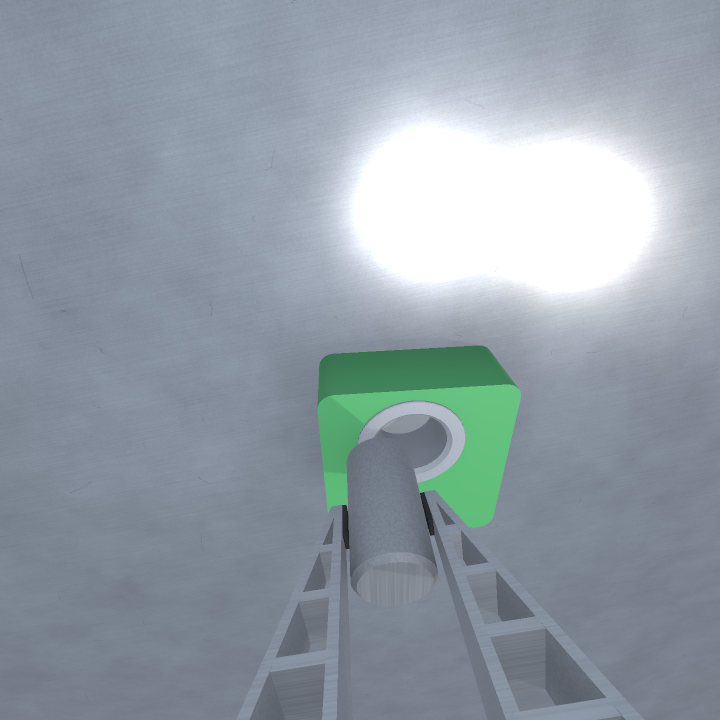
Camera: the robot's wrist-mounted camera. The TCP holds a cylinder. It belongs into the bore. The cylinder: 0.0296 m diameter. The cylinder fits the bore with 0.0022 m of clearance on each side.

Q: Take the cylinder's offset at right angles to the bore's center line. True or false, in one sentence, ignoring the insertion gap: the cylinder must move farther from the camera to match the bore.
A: False, it must not move farther from the camera.
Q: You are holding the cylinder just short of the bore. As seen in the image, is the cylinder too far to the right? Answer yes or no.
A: No
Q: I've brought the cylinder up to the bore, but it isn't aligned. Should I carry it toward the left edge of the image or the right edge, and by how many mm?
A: The right edge, 16.2 mm
